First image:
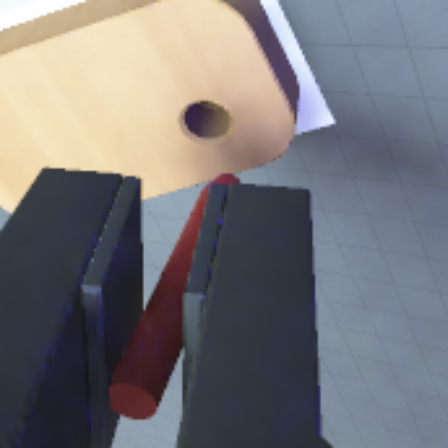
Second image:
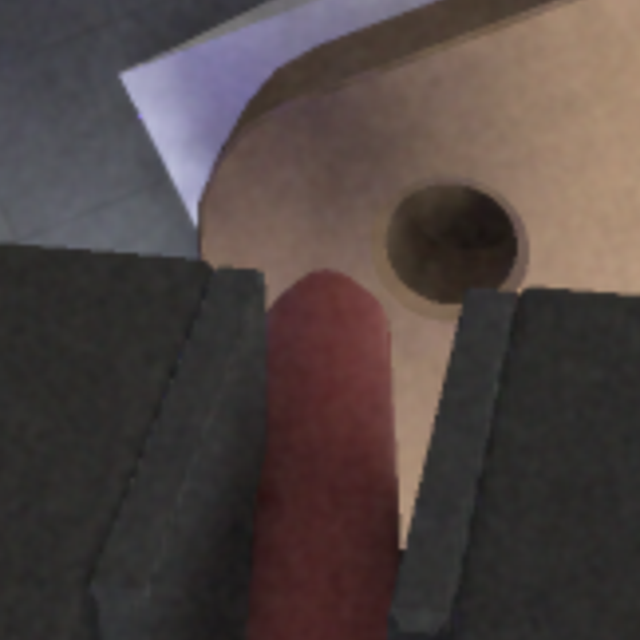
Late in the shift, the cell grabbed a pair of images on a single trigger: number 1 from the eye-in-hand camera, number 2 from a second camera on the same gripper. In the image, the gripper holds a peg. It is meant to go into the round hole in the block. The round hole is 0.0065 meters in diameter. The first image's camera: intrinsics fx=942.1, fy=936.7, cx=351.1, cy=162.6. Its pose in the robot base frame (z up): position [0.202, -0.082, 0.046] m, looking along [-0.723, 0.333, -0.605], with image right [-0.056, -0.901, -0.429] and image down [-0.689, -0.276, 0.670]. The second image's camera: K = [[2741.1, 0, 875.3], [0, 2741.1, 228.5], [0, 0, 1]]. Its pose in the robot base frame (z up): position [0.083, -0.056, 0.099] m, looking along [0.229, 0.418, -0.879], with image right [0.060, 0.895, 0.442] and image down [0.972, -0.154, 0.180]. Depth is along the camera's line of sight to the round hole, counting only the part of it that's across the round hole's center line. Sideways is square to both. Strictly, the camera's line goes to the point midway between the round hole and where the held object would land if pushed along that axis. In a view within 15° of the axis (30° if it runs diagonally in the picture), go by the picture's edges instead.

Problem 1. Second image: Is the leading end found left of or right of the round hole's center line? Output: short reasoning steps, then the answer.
Leading end at (326, 304), round hole at (450, 249)
Gap along the axis ≈ 10.9 mm
Pushed straight in, it lands at (361, 215)
Its miss has a component of 95.3 px left
Scale that way ≈ 20.79 px/mm
Offset = 95.3 / 20.79 = 4.6 mm
Final answer: left
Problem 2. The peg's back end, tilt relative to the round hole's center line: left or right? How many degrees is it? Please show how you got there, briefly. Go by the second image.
Leading end at (326, 304)
20 mm back along its center line: (326, 515)
If it were straight, that would be at (244, 510)
The difference has a component of 79.2 px right
At about 26.58 px/mm, that's 79.2 / 26.58 = 3.0 mm
Its back end leans asin(3.0 / 20) = 9° that way, so its leading end points left
Final answer: right, 9°
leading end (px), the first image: (228, 183)
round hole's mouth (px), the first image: (206, 123)
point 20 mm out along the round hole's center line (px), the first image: (183, 218)
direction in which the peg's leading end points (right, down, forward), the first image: [0.17, -0.59, 0.79]
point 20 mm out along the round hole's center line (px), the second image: (396, 427)
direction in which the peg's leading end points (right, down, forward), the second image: [-0.18, -0.38, 0.91]
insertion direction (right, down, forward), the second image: [-0.03, -0.37, 0.93]
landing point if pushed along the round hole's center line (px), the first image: (238, 134)
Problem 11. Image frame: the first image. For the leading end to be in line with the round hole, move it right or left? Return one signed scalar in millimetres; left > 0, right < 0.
4.5
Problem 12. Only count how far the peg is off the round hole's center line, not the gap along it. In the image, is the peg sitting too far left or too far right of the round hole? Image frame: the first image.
Right
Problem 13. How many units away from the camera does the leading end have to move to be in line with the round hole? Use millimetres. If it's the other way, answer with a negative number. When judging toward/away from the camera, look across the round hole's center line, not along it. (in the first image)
-0.7
